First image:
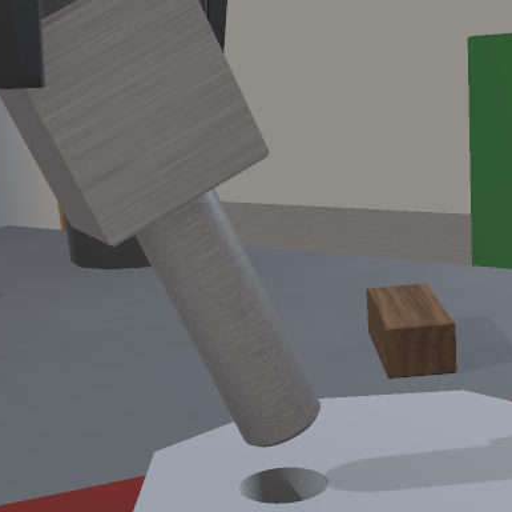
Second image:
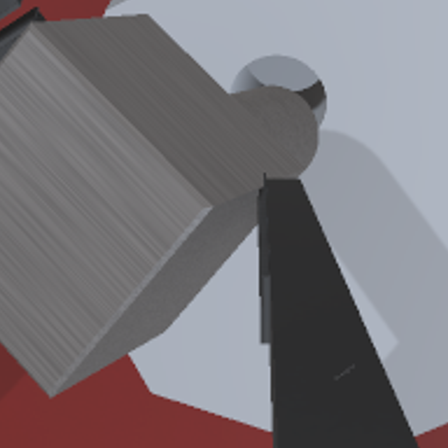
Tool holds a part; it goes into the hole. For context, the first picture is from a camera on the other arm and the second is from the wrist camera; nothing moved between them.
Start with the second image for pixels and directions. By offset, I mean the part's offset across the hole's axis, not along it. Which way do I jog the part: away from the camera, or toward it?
toward

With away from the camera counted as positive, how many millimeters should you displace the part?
-0.7 mm

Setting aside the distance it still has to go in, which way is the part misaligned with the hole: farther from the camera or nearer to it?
Farther

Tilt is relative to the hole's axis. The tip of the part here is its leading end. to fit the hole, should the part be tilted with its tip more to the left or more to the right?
left

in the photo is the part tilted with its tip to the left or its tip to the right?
right

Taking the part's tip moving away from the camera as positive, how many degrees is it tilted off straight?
12°

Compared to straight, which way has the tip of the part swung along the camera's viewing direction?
Away from the camera
